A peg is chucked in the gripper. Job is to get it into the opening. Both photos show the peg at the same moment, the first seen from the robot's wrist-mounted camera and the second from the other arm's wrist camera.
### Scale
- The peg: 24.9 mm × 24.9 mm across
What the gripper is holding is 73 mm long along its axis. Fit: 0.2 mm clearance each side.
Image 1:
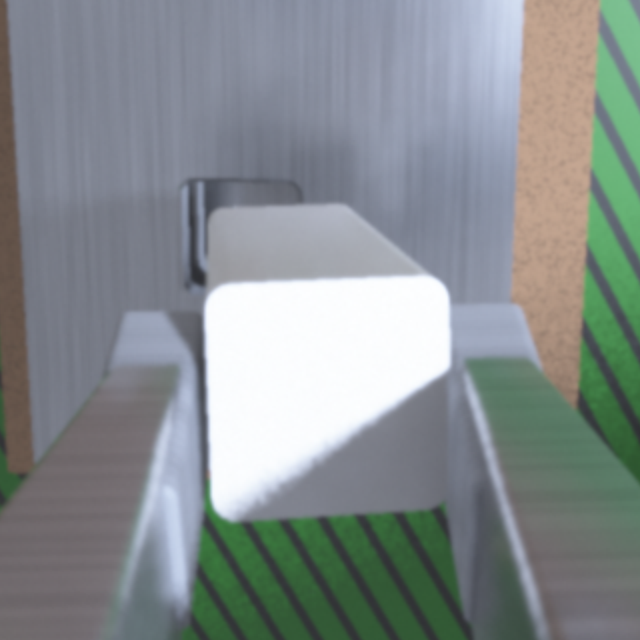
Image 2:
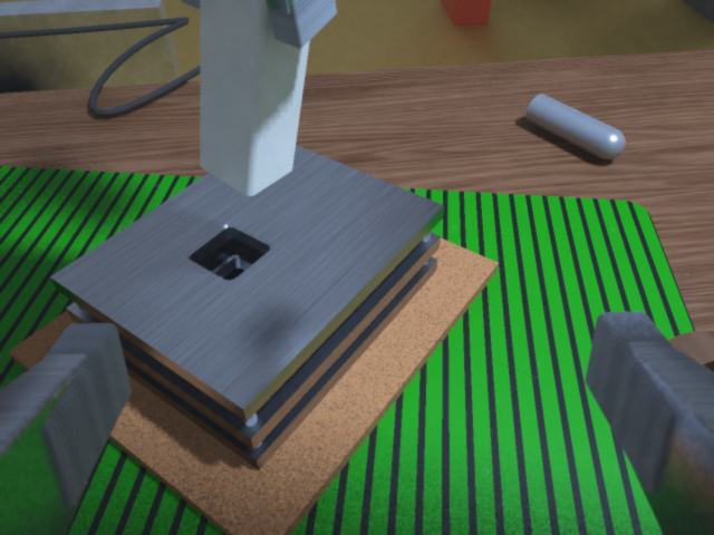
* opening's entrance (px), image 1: (239, 240)
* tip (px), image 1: (283, 277)
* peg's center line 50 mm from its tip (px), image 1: (309, 346)
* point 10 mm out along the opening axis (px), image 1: (232, 251)
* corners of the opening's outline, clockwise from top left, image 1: (180, 182), (298, 184), (298, 298), (183, 296)
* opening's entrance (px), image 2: (229, 250)
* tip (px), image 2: (247, 166)
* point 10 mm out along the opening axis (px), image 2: (225, 232)
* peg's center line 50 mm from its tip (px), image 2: (256, 34)
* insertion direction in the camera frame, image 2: [0.01, 0.72, 0.70]
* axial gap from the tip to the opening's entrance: 45.5 mm
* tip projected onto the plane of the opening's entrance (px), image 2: (262, 258)
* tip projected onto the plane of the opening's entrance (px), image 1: (305, 222)
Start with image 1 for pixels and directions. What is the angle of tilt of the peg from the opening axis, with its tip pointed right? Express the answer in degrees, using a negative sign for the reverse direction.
-10
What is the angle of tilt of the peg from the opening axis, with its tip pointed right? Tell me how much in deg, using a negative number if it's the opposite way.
-10
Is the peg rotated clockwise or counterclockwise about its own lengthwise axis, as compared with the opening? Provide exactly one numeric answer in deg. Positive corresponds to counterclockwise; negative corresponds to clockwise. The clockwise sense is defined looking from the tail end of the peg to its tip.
1
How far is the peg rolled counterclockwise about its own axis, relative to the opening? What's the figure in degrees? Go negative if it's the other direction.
1
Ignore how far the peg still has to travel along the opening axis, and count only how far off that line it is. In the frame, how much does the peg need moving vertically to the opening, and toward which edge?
4.3 mm, toward the bottom edge
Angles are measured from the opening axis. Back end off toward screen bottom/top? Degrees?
Toward screen top, 5°
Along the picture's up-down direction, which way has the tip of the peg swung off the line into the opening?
Downward
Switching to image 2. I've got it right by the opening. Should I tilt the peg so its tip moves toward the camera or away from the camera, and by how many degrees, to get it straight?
Tip toward the camera, 4°
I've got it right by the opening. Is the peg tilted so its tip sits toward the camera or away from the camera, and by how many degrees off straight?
Tip away from the camera, 4°
